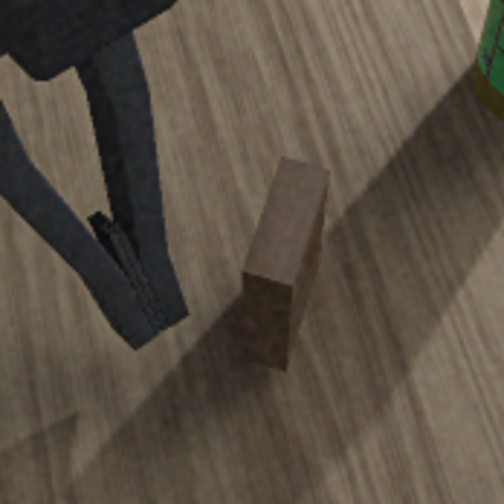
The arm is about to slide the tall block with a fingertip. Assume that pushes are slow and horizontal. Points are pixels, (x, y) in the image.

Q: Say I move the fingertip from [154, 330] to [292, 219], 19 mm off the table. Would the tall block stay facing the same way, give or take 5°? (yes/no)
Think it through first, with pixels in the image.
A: In the image, it goes mostly right.
The center of mass is at [283, 268]. Projected to the push's height, it's at [282, 287].
The push's line passes above the center of mass.
Pushing right, above the center of mass, turns it clockwise.
Answer: no
